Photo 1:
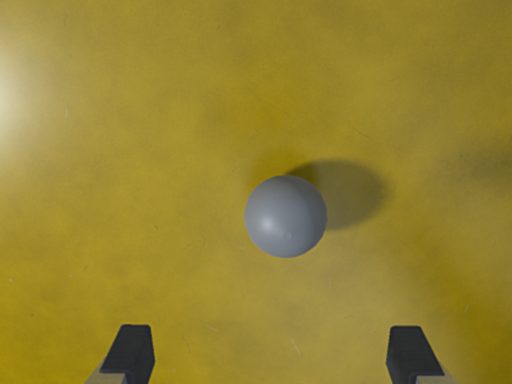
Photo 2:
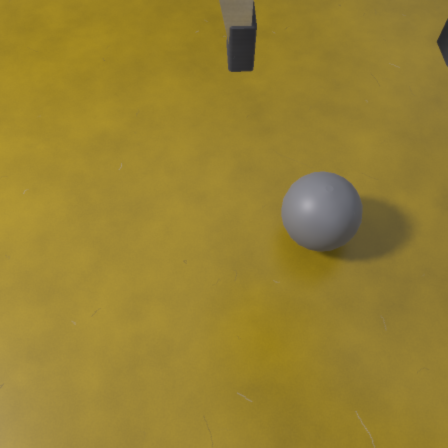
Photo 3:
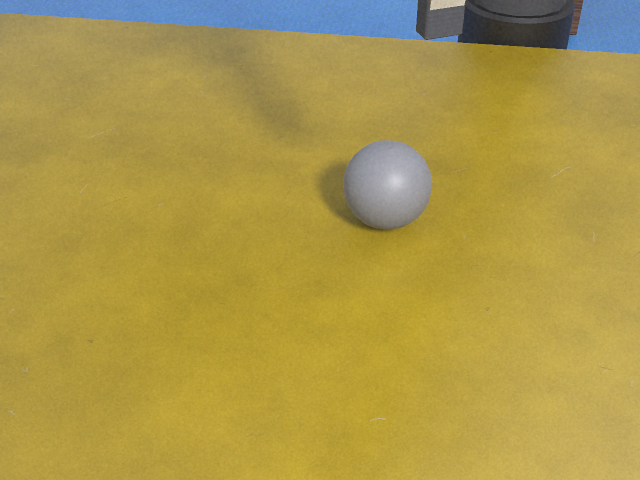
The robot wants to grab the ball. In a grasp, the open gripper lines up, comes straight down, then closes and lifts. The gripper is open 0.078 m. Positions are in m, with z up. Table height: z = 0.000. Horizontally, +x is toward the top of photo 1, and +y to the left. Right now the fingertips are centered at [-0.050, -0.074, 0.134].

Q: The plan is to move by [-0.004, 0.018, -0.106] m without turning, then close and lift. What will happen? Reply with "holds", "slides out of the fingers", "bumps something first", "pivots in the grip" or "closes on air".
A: bumps something first

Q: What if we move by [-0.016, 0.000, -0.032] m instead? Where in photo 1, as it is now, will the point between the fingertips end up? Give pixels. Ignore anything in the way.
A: [268, 321]

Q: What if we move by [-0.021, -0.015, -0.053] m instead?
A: [301, 299]

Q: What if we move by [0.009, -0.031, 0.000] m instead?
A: [364, 324]
